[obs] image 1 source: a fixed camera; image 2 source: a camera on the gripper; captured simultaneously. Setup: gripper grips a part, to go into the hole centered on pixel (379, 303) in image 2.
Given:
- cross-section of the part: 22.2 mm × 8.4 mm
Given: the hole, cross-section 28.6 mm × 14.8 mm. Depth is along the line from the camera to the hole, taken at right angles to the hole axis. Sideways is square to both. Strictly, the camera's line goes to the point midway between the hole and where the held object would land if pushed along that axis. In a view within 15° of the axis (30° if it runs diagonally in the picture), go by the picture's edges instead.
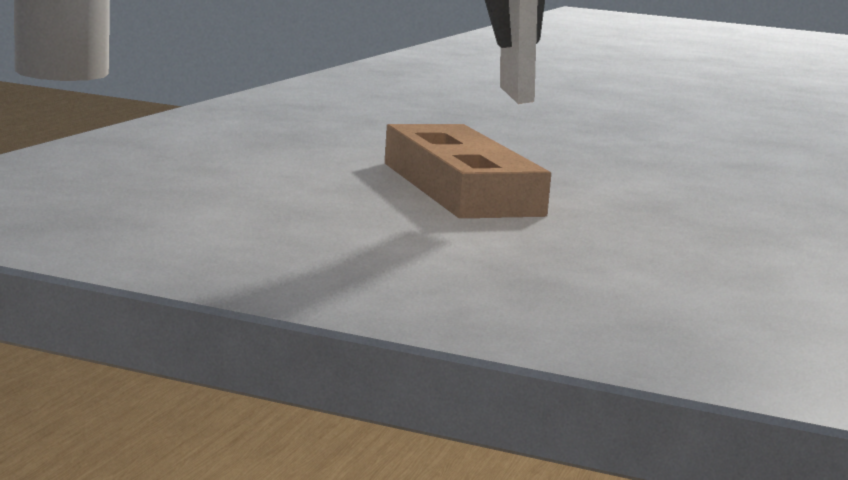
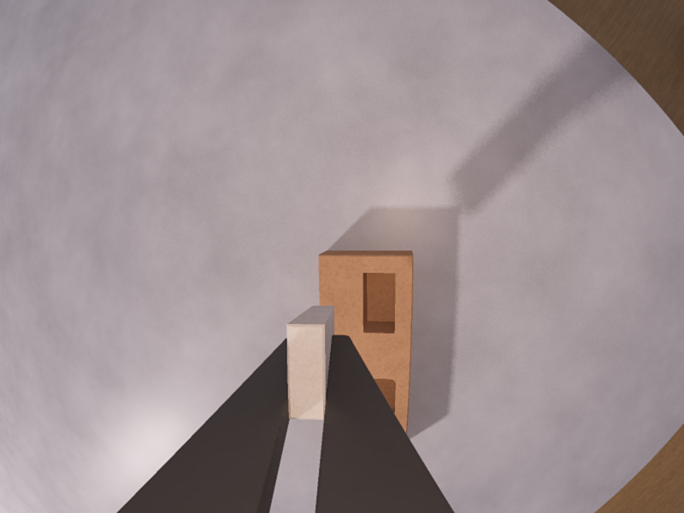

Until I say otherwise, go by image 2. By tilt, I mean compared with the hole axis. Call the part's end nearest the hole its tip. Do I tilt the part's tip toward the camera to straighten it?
Yes.
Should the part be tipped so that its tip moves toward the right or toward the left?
Its tip should move toward the right.
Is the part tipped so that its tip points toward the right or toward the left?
Its tip points toward the left.
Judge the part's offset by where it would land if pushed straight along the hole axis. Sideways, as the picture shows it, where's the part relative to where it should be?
Too far left
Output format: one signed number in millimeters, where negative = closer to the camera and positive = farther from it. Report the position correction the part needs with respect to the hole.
-12.9
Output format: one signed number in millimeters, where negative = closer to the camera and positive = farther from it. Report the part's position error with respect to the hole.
12.9
